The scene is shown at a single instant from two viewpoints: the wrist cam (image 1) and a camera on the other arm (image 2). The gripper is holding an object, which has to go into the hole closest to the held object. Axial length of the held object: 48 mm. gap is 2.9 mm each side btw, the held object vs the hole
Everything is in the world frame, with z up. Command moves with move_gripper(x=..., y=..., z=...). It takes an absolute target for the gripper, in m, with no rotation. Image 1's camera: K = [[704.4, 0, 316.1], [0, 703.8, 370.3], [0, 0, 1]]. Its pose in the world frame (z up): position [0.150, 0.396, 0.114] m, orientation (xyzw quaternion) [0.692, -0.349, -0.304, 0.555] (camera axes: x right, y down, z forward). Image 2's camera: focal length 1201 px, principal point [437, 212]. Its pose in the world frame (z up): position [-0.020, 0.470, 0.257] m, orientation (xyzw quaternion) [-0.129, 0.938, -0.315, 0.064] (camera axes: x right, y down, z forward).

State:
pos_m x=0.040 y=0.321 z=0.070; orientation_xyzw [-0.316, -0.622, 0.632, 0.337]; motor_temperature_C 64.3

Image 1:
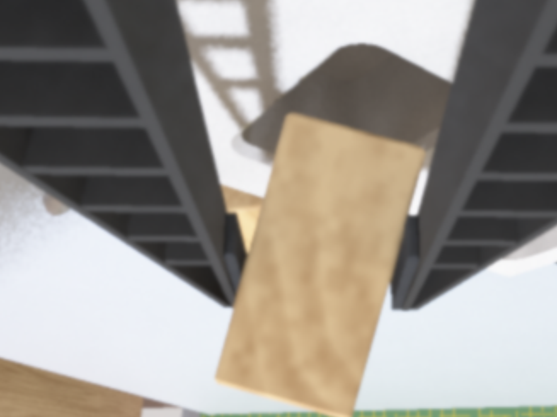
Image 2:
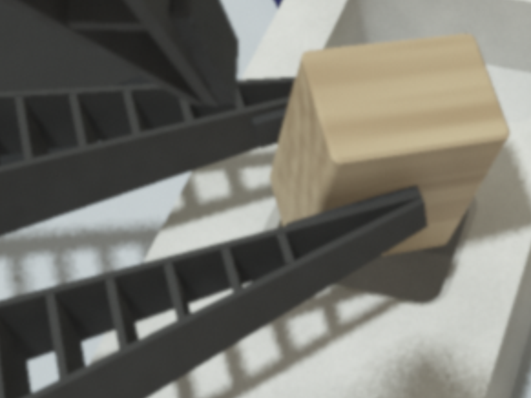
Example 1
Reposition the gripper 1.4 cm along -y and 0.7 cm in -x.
move_gripper(x=0.033, y=0.307, z=0.070)
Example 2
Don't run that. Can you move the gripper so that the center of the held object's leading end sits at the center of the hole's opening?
move_gripper(x=0.039, y=0.321, z=0.063)
